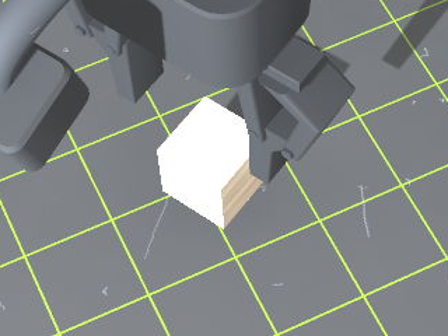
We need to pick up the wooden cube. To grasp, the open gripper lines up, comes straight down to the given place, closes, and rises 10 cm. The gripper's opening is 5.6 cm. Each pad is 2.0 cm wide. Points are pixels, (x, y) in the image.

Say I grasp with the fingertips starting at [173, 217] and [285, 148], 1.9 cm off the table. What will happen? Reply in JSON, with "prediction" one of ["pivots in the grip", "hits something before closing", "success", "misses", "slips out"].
{"prediction": "success"}
